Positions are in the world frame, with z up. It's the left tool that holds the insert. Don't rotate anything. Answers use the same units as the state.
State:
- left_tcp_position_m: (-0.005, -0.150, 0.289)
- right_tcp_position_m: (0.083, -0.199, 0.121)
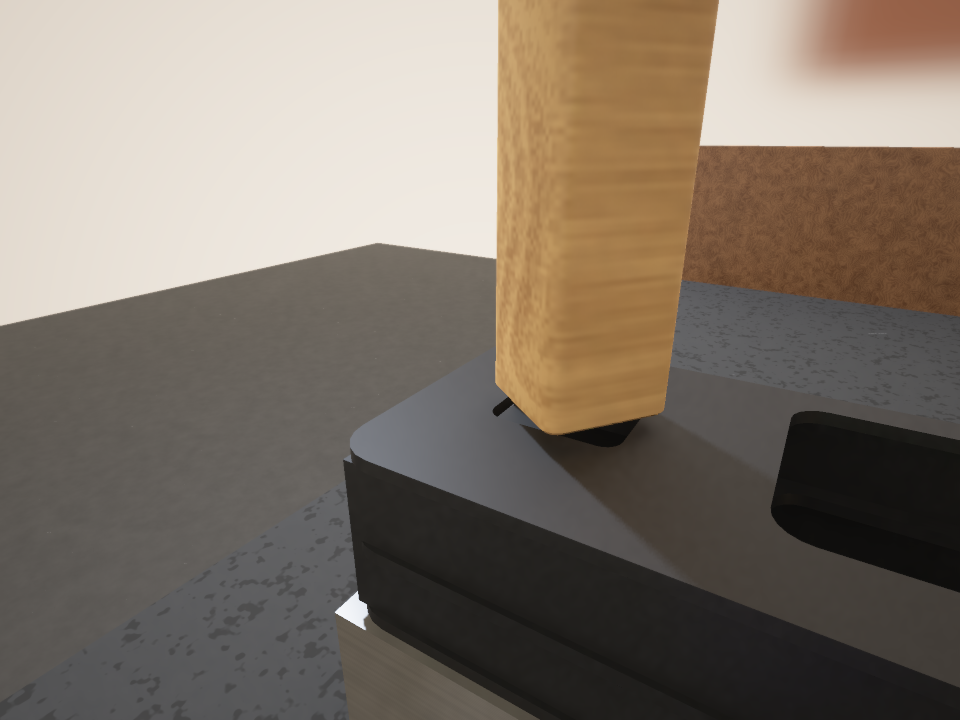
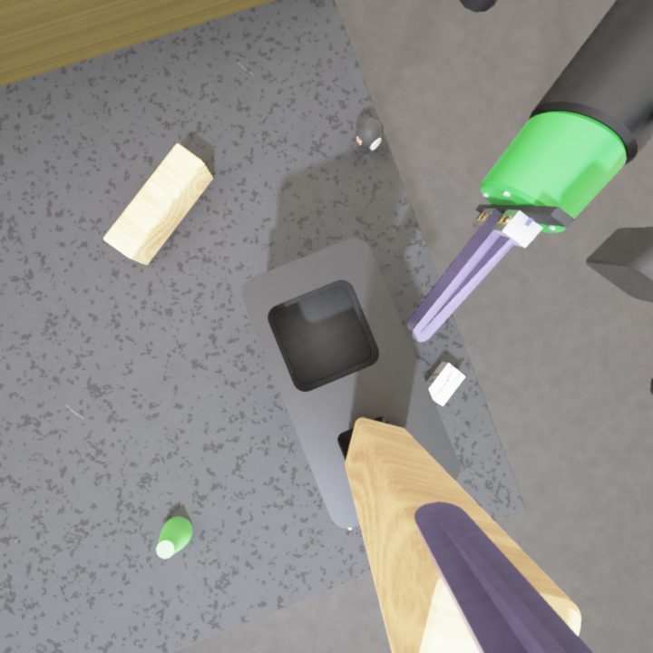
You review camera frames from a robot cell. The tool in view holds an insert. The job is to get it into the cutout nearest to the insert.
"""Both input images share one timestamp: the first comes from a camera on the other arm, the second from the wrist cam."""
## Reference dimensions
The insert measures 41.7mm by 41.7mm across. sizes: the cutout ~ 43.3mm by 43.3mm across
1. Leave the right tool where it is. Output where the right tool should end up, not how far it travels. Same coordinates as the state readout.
(0.083, -0.199, 0.121)
